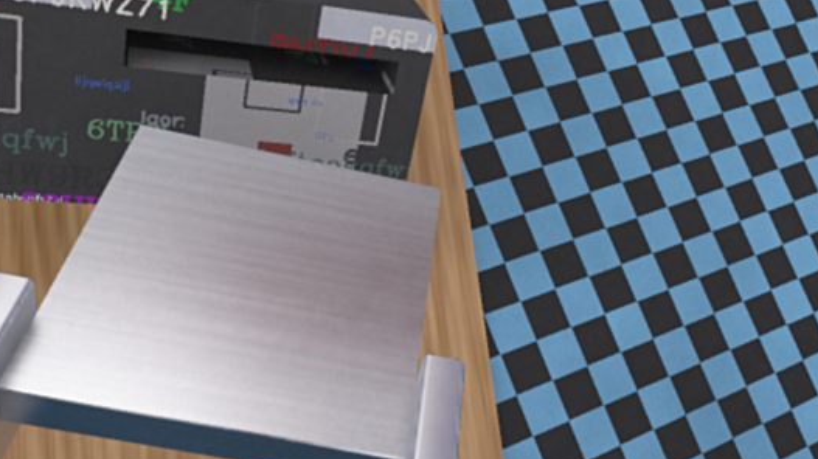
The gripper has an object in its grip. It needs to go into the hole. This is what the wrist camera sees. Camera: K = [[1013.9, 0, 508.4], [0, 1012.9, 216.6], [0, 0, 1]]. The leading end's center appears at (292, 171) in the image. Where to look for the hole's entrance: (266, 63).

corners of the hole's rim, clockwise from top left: (126, 28), (399, 61), (392, 95), (123, 66)
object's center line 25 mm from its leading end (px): (257, 276)
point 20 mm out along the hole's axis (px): (279, 106)
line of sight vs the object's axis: 39 degrees
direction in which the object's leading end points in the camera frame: [0.03, -0.63, 0.77]
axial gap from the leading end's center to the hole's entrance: 30.7 mm
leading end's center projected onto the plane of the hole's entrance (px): (272, 99)
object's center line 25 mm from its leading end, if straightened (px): (313, 249)
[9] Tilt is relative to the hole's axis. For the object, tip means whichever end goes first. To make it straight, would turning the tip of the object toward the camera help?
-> No
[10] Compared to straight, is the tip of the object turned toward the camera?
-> Yes
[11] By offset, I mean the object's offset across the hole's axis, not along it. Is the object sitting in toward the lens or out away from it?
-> out
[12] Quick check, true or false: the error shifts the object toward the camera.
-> False
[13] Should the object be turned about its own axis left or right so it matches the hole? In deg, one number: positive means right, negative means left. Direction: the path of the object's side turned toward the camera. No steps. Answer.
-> 1
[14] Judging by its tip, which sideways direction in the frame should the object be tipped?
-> Left
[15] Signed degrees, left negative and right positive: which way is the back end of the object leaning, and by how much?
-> -20°
